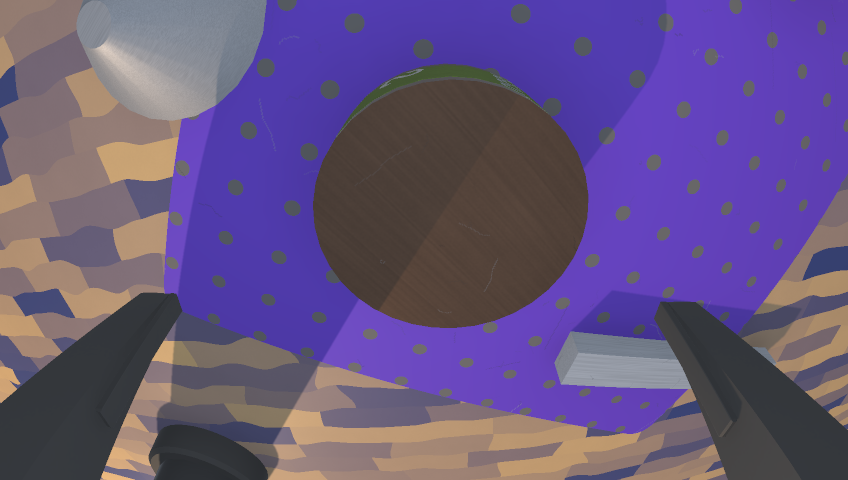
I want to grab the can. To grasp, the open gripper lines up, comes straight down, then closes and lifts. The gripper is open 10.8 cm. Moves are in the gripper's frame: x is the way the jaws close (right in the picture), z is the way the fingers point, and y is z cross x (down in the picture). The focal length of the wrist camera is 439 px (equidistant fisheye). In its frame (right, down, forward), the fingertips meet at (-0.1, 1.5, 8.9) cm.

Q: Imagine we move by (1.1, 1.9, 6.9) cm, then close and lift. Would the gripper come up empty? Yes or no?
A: No
